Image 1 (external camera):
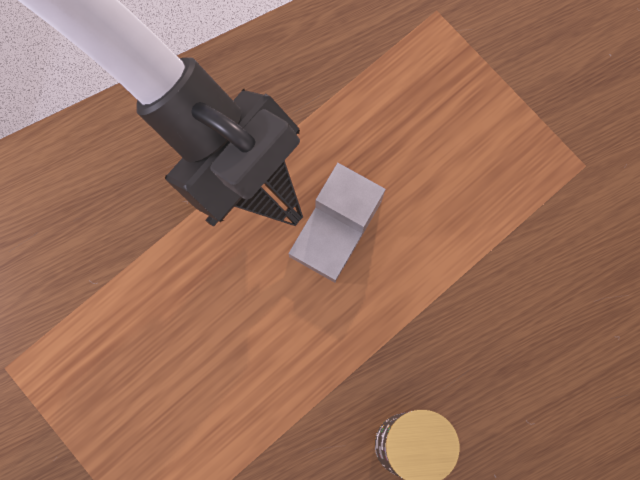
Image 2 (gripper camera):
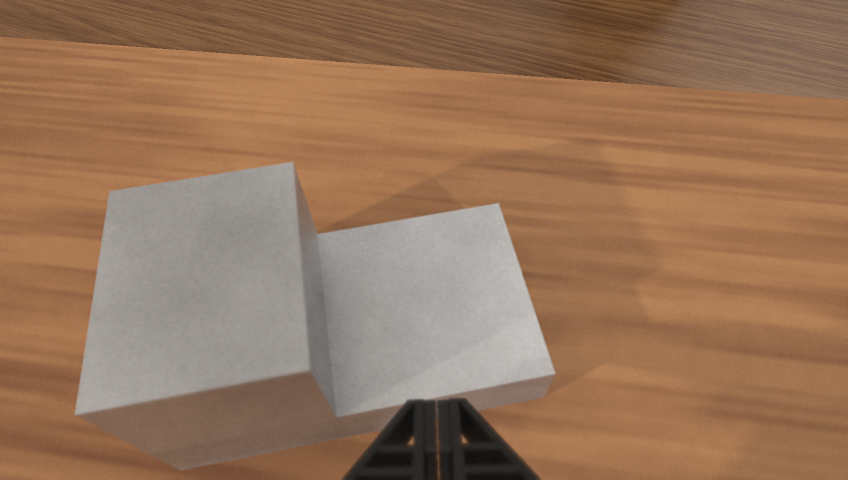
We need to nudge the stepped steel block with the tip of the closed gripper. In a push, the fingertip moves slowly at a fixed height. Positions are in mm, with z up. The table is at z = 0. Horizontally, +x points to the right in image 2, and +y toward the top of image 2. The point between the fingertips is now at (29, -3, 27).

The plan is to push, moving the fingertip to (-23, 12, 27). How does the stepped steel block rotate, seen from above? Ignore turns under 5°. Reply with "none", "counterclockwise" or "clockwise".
clockwise
